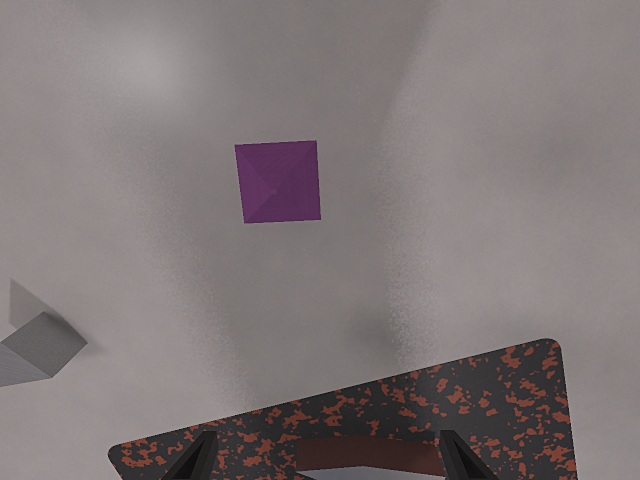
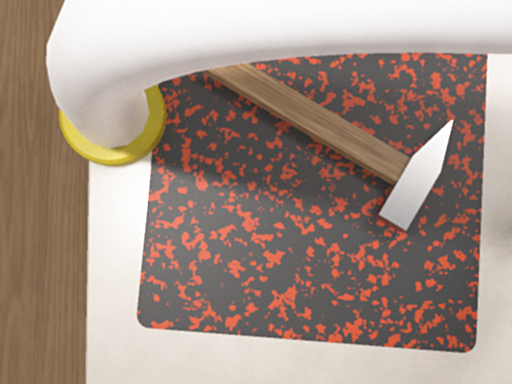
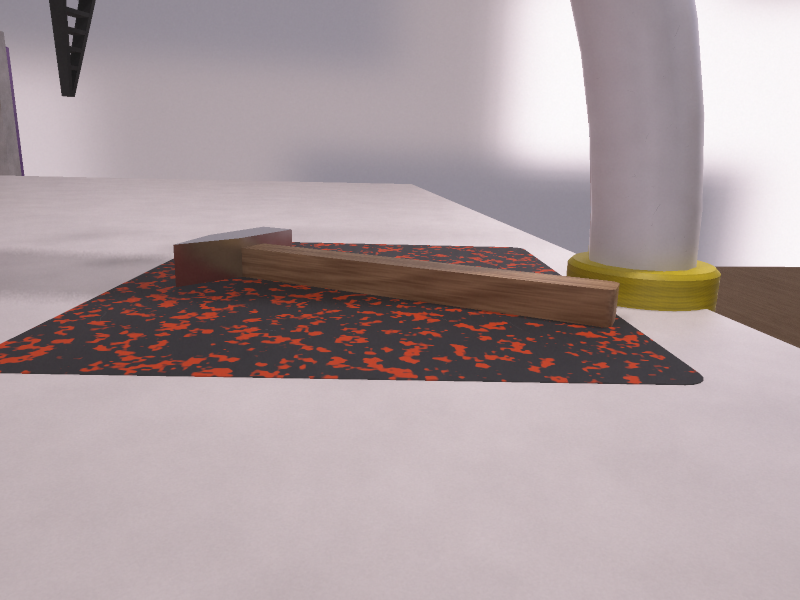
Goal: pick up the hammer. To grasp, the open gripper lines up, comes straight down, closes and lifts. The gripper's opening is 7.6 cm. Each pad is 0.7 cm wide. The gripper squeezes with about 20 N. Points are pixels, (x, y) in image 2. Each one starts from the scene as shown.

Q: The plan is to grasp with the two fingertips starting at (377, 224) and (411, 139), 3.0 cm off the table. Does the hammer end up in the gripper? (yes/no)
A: no

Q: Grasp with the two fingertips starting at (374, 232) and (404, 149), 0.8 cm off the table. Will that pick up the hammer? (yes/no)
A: yes

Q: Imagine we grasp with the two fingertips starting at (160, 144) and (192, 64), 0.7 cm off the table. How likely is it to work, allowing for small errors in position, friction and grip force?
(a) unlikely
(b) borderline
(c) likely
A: a

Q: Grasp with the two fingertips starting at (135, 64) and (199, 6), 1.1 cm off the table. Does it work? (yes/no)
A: no

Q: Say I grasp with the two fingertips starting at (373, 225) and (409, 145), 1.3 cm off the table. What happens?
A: It's held firmly, and lifts cleanly.

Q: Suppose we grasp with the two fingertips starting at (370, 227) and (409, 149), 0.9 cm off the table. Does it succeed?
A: Yes
